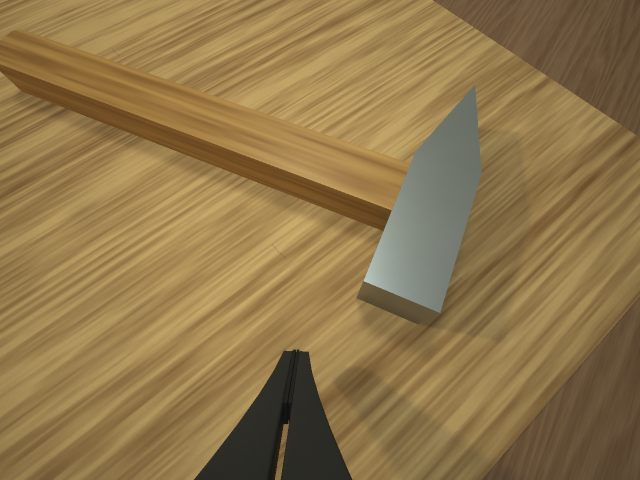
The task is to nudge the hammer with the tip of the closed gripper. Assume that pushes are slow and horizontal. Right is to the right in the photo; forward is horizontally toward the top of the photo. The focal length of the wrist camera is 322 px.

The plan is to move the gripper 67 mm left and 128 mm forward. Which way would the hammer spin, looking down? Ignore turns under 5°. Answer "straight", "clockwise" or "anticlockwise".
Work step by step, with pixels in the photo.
The push goes from (296, 358) to (174, 98).
In the photo, it goes mostly up.
The center of mass is at (391, 199). Projected to the push's height, it's at (393, 195).
The push's line passes left of the center of mass.
Pushing up, left of the center of mass, turns it clockwise.
Answer: clockwise

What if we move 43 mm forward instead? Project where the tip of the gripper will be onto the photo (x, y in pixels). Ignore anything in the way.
(299, 250)

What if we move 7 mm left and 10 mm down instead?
(280, 359)

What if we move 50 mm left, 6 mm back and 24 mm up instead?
(118, 379)

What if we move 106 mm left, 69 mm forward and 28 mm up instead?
(10, 157)
